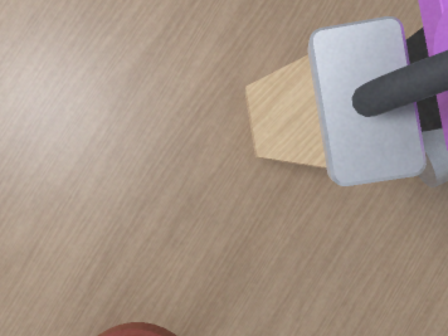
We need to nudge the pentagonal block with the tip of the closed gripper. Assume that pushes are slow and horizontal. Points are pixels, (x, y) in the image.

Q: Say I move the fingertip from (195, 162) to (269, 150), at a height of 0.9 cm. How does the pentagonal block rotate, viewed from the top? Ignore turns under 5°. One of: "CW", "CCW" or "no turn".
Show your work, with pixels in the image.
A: In the image, it goes mostly right.
The center of mass is at (297, 115).
The push's line passes below the center of mass.
Pushing right, below the center of mass, turns it counterclockwise.
Answer: CCW
